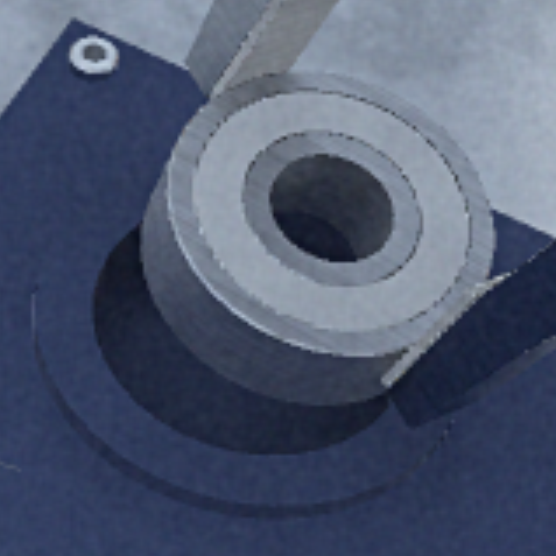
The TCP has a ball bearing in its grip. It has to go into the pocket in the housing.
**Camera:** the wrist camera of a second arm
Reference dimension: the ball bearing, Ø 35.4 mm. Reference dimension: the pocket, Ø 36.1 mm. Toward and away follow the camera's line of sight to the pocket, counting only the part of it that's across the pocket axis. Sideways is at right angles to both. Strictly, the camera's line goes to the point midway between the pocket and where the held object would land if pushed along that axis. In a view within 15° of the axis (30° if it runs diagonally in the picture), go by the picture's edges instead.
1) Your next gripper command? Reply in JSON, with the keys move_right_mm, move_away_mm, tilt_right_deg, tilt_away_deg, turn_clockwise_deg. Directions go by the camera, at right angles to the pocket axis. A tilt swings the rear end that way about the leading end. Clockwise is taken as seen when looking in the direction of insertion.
{"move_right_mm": -2.6, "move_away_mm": -2.9, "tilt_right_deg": -6, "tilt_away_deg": 4, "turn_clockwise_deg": 0}

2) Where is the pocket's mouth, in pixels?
(251, 321)

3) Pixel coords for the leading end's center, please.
(298, 262)

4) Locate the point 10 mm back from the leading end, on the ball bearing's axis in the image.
(329, 211)

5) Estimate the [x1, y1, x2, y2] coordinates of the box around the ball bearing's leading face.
[141, 128, 455, 404]

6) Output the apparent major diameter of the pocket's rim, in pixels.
324 px

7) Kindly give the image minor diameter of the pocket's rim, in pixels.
251 px

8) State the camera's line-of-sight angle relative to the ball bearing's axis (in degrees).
37 degrees

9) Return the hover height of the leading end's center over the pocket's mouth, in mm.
9 mm

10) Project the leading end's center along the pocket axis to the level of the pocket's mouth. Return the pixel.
(280, 310)

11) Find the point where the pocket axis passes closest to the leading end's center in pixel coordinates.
(269, 274)

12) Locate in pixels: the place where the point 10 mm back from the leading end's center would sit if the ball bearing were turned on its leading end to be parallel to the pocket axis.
(321, 203)
